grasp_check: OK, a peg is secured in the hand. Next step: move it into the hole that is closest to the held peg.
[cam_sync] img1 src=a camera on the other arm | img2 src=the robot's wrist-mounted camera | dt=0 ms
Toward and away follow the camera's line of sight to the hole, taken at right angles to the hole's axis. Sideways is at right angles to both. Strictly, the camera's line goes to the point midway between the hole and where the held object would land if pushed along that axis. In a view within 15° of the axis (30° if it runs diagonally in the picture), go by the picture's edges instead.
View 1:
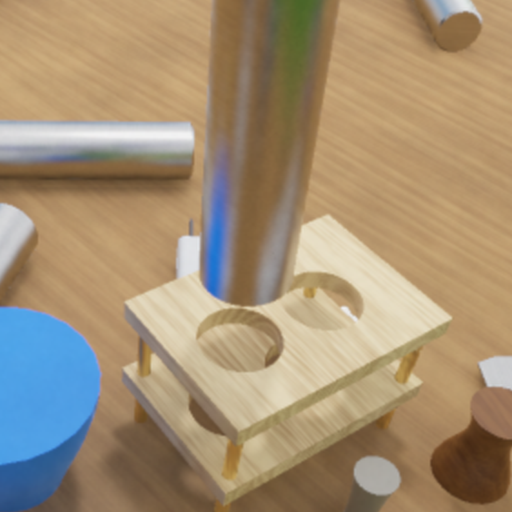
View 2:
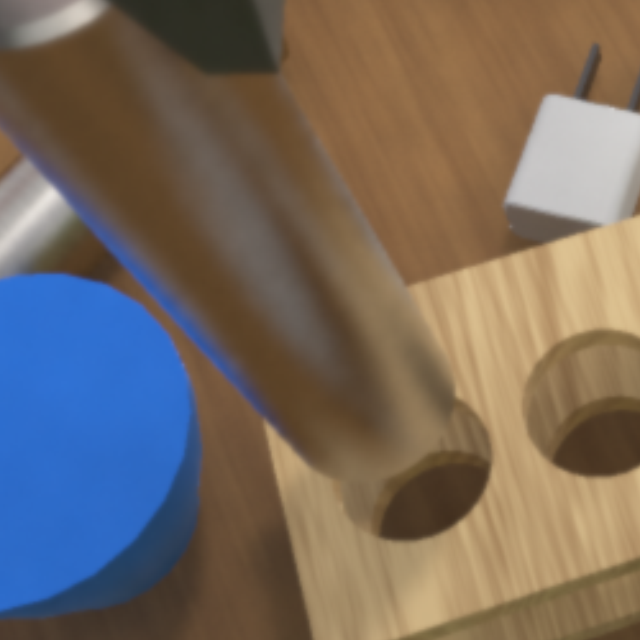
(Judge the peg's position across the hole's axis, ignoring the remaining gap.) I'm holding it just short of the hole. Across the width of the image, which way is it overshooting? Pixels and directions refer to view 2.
To the left.
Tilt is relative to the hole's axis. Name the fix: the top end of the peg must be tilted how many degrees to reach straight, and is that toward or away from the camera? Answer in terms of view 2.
1.8 degrees toward the camera
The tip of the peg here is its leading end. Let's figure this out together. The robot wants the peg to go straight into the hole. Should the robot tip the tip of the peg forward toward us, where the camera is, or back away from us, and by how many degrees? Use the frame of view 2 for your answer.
Back away from us, 1.8 degrees.
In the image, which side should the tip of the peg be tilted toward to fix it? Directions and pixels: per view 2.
Left
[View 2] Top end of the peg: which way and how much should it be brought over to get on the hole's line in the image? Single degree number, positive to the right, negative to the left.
2.6°
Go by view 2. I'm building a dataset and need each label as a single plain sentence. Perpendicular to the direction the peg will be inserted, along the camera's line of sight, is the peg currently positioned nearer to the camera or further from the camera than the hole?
It is positioned further from the camera.
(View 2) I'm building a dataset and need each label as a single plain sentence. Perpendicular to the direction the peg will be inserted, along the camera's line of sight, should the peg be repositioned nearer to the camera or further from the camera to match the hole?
It should be repositioned nearer to the camera.
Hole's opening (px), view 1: (240, 339)
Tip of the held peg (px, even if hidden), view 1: (245, 276)
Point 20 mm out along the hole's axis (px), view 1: (248, 293)
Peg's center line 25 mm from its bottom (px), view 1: (252, 209)
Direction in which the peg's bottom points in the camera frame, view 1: [0.02, 0.65, 0.76]
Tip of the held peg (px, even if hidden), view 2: (371, 402)
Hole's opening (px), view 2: (411, 462)
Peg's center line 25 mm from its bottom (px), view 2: (326, 341)
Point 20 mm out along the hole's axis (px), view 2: (388, 422)
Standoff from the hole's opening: 2.64 cm
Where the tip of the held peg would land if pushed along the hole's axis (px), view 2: (403, 456)
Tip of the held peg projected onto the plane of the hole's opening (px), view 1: (234, 337)
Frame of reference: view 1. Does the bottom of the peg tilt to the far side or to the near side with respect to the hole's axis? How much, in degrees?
1.3° to the far side
